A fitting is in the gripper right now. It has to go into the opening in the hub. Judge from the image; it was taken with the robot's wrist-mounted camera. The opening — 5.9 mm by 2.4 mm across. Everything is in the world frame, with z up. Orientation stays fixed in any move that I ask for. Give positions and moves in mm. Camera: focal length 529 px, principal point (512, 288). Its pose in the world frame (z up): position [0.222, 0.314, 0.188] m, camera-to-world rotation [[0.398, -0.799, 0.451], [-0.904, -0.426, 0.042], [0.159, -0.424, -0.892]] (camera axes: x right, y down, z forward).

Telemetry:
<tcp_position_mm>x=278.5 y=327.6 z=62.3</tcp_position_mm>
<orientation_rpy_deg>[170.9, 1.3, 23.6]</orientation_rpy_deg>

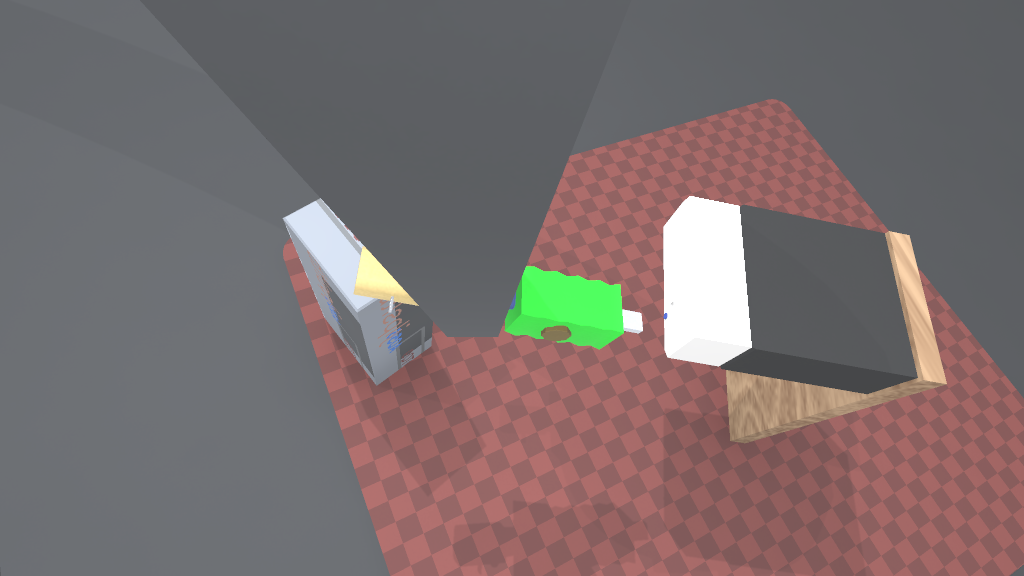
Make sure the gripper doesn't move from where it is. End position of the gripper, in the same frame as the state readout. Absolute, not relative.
x=278.5 y=327.6 z=62.3
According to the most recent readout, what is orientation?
[170.9, 1.3, 23.6]
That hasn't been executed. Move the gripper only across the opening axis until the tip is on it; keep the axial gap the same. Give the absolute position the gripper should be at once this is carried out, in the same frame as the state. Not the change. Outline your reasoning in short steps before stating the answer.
Now at x=278.5 y=327.6 z=62.3
Move by x=7.6 y=2.3 z=-4.7
x: 278.5 + 7.6 = 286.1
y: 327.6 + 2.3 = 329.9
z: 62.3 - 4.7 = 57.6
Final answer: x=286.1 y=329.9 z=57.6
